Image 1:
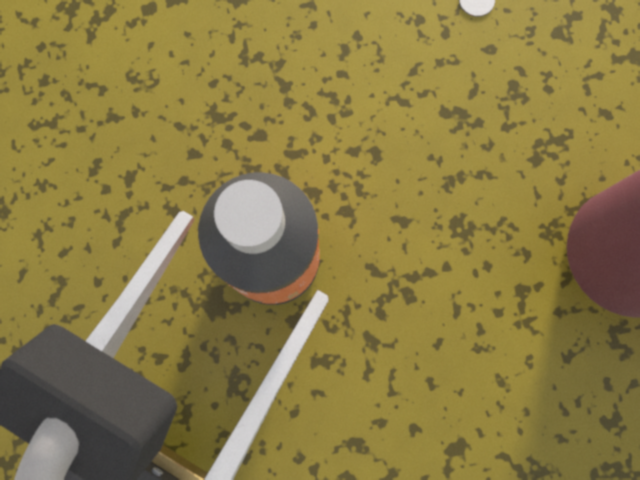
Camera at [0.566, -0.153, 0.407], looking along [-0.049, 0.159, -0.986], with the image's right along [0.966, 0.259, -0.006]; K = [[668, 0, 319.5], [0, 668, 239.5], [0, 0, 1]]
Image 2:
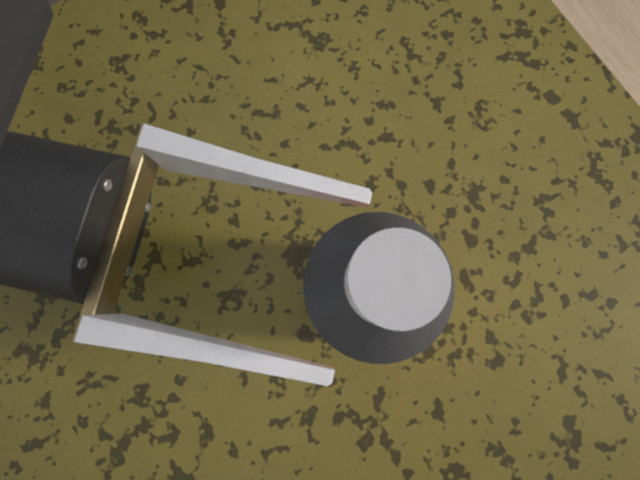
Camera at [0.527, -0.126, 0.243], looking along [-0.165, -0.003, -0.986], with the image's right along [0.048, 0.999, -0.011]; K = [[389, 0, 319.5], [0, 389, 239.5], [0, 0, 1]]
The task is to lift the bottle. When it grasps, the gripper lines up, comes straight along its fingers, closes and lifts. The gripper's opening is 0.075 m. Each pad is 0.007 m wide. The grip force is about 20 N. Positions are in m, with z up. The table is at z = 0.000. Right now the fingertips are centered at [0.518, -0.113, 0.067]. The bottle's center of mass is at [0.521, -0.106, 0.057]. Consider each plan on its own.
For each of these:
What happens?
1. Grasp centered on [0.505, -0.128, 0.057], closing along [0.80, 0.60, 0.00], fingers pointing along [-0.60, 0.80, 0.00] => A finger hits the bottle on the way in.
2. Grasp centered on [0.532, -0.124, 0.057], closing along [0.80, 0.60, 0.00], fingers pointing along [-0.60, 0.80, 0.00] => It slips out as the fingers close.
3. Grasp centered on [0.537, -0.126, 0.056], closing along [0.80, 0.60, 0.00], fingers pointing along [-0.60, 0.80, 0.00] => A finger catches its edge, and pushes it aside.
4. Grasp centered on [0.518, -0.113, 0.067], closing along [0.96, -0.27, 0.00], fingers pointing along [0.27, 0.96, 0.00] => It's held firmly, and lifts cleanly.
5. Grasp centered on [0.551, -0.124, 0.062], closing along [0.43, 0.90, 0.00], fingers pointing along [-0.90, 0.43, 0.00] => The fingers miss it, and close on air.
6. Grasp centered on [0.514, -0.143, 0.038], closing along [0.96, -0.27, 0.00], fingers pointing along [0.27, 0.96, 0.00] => The fingers miss it, and close on air.
